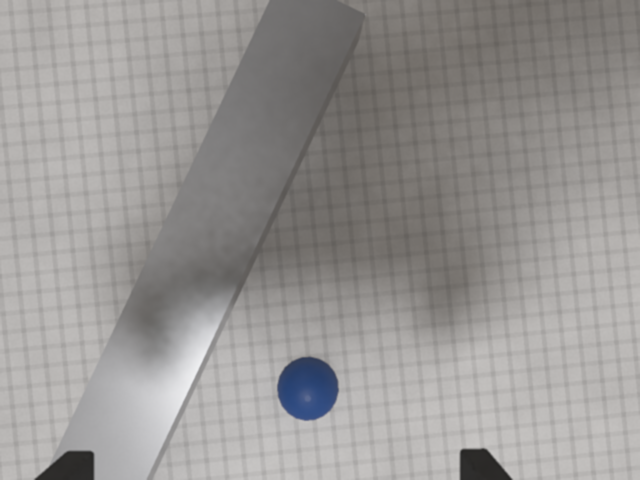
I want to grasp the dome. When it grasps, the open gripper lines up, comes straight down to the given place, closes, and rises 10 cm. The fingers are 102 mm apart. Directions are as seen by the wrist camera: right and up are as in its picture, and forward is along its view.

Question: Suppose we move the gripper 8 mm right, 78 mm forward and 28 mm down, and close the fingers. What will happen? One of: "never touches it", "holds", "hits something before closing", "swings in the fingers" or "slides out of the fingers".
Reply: never touches it

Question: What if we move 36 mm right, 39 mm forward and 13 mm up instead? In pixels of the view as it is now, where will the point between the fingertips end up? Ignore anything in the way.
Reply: [385, 387]

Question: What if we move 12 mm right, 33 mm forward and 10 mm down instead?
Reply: [321, 457]

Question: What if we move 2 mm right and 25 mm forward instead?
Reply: [290, 437]
